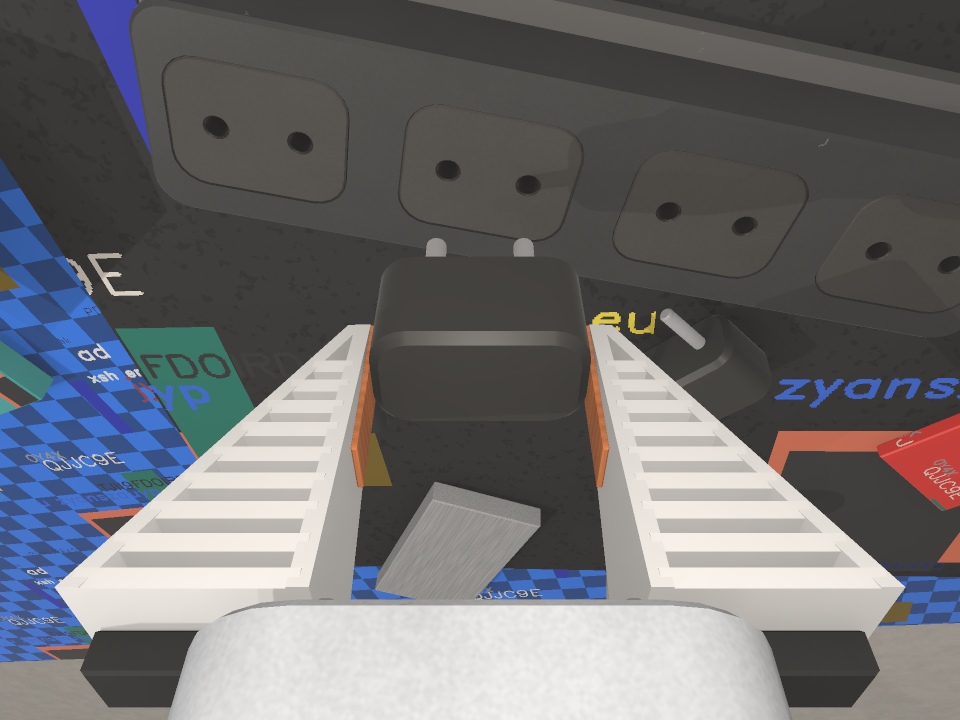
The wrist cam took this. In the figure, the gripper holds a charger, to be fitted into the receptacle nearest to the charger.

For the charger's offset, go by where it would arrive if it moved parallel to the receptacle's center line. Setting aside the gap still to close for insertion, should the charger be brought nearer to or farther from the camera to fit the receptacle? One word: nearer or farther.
nearer
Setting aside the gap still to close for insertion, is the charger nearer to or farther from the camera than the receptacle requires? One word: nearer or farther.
farther
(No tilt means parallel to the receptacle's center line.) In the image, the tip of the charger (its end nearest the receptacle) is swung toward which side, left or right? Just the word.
left
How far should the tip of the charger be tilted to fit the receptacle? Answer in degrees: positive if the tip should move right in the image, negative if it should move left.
+3°
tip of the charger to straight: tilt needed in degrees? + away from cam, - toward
-6°
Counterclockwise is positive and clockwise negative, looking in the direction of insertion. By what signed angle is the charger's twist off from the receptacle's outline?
+10°
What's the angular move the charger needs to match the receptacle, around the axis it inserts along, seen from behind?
10 degrees clockwise
